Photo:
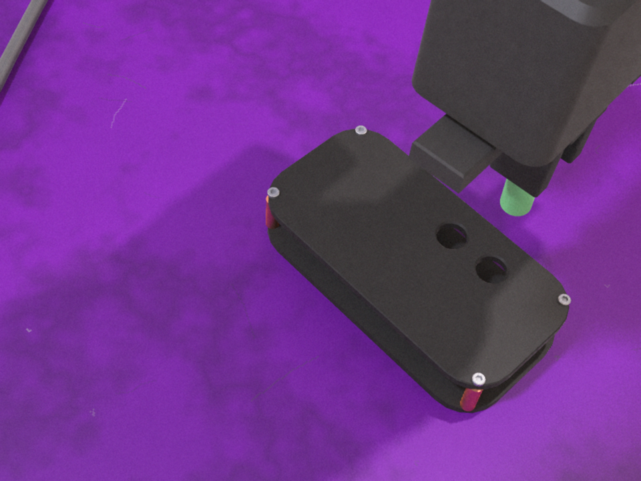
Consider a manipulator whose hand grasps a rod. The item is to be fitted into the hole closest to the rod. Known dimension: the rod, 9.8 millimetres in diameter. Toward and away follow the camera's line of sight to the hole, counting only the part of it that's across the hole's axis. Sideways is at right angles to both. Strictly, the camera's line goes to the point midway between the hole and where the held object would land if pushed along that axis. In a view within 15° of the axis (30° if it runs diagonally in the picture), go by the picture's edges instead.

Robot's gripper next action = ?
Tilt the rod's top 3° away from the camera, pivoting on its tip. Move the rod 4 mm toward the camera. Then guide it straight in.
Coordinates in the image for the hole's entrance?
[491, 268]
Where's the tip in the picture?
[515, 202]
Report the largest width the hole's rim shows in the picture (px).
32 px
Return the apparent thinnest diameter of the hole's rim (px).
26 px
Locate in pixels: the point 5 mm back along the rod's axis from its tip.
[518, 193]
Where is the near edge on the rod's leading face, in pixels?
[511, 215]
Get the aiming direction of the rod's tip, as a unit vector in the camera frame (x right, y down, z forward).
[-0.01, 0.52, 0.85]
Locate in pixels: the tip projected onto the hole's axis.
[513, 212]
